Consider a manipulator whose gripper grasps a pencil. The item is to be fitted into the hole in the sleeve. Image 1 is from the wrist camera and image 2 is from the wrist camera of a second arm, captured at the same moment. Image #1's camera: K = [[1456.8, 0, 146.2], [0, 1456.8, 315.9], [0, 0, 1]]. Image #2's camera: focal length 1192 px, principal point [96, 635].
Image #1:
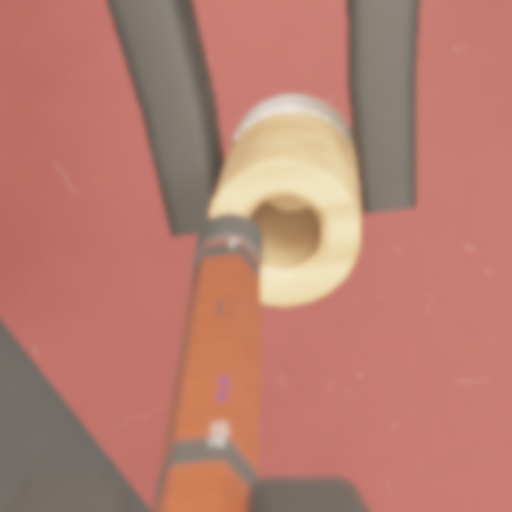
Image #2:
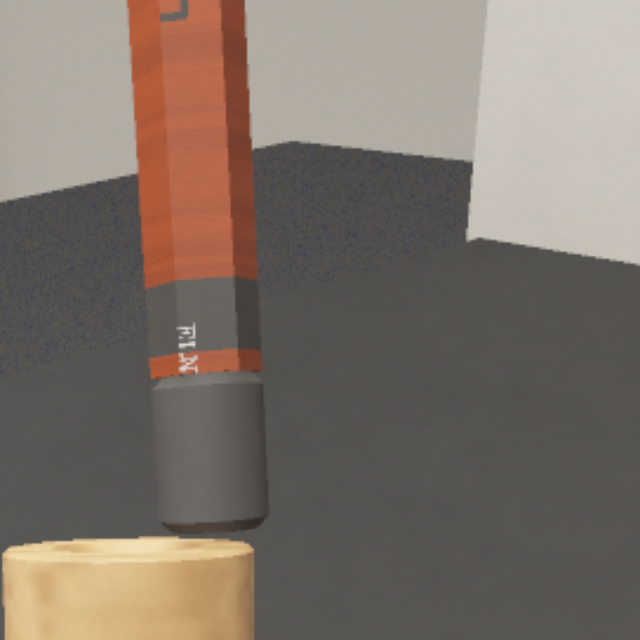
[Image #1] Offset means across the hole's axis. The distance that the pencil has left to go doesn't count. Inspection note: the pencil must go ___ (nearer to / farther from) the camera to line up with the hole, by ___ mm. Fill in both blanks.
Nearer to, 2.1 mm
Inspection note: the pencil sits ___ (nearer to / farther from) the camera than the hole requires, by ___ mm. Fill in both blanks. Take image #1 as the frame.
Farther from, 2.1 mm
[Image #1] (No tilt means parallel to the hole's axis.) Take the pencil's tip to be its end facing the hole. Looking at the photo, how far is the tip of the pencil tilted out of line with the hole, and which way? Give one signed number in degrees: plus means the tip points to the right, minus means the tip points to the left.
-2.4°
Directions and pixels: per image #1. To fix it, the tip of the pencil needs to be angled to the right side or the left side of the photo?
It needs to be angled to the right side.
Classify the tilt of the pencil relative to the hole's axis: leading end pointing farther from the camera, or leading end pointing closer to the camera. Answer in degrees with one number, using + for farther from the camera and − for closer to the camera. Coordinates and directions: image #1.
1.5
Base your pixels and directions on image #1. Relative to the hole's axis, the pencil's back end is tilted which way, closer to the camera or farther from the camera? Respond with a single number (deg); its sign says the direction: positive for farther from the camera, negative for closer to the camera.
-1.5
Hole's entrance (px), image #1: [283, 235]
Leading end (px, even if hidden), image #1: [229, 242]
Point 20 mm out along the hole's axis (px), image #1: [277, 278]
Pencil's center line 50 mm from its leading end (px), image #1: [218, 364]
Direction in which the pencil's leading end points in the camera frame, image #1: [0.08, -0.32, 0.94]
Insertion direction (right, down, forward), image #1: [0.13, -0.34, 0.93]
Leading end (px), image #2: [214, 529]
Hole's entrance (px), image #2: [127, 546]
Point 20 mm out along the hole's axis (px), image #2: [123, 314]
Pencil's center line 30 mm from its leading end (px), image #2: [195, 171]
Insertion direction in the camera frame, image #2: [0.02, 0.99, 0.15]
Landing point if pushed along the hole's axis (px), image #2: [214, 545]
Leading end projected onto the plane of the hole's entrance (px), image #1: [230, 239]
